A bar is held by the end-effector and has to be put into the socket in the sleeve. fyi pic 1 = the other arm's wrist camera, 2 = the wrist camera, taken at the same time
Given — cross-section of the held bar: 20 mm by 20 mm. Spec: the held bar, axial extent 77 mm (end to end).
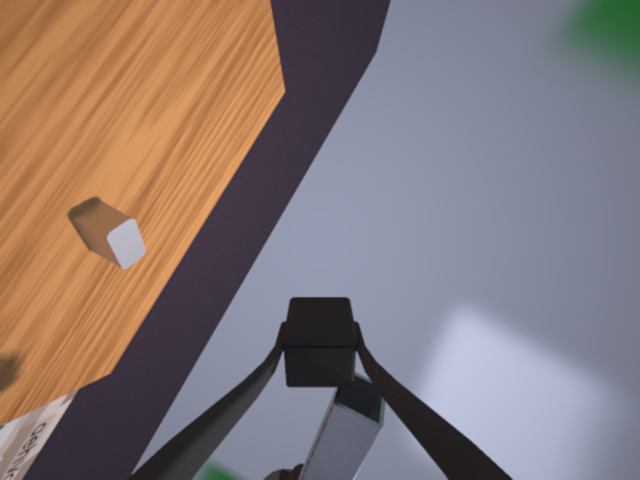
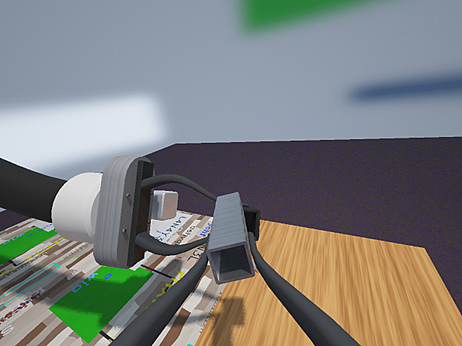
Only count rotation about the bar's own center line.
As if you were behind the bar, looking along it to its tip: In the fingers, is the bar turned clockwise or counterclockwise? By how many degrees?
13.4° counterclockwise

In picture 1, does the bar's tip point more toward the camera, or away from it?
toward

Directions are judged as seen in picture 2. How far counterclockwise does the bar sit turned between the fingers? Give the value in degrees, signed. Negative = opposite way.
13.4
